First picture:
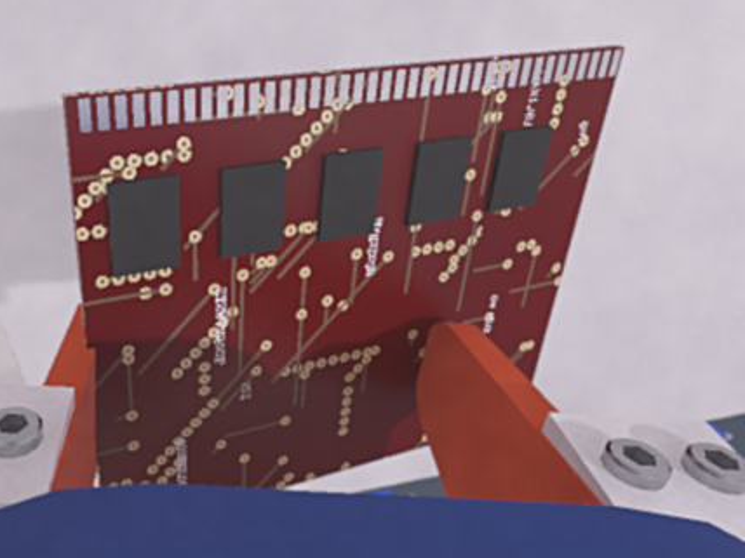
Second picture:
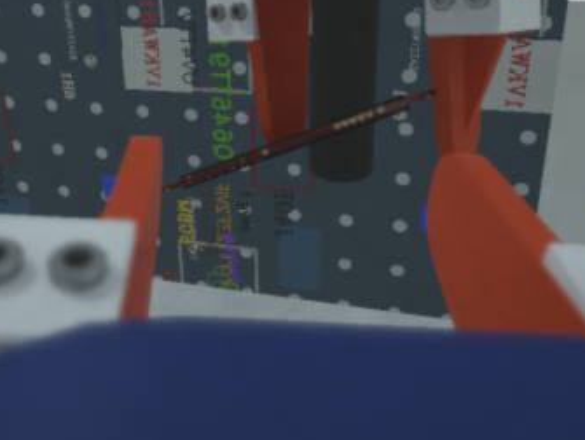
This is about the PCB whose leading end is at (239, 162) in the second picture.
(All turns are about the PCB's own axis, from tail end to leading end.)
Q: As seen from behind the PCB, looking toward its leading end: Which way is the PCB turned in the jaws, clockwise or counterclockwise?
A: clockwise

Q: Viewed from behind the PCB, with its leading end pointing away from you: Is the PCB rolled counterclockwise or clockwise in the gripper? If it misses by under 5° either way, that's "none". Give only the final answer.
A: clockwise
